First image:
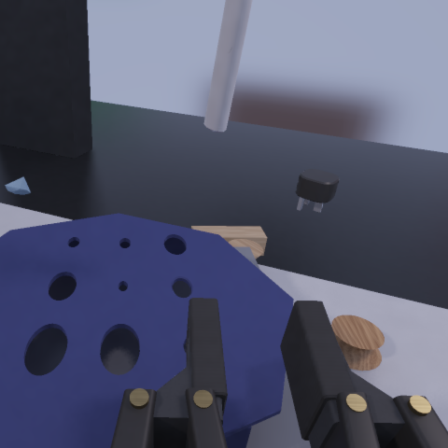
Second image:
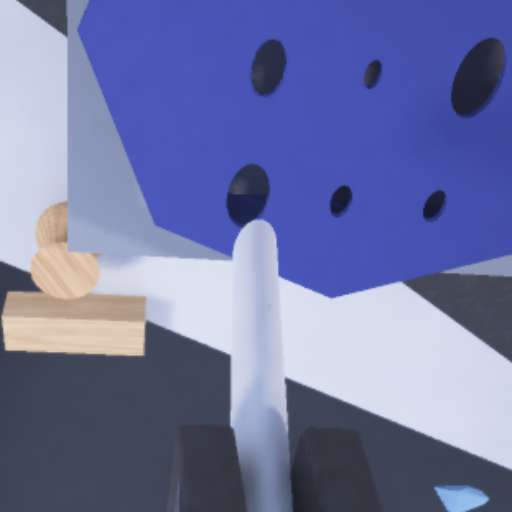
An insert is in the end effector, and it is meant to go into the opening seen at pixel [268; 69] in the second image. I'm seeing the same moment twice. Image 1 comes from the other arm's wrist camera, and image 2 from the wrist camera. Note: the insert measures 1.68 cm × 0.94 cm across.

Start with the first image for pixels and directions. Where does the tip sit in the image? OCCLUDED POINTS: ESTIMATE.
(214, 127)
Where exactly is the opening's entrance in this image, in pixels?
(181, 286)
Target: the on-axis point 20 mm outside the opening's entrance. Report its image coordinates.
(185, 253)
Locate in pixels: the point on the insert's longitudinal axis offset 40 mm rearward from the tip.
(234, 21)
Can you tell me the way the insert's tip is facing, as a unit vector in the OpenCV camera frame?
[-0.13, 0.85, 0.52]
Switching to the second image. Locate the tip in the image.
(254, 249)
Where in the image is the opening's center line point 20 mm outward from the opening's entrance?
(275, 99)
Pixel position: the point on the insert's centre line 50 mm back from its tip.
(258, 407)
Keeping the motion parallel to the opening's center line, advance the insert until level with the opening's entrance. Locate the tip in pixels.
(233, 101)
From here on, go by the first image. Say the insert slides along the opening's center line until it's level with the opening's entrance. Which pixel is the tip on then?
(196, 275)
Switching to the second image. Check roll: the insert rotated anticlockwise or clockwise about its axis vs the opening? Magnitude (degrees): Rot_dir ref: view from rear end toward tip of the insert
0°
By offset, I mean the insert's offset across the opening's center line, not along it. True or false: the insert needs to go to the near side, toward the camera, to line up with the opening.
True
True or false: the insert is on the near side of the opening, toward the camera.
False
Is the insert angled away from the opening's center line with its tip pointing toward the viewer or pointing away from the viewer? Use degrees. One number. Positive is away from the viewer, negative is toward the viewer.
1
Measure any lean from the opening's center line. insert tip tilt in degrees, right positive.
4
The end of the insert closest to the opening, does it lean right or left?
It leans right.
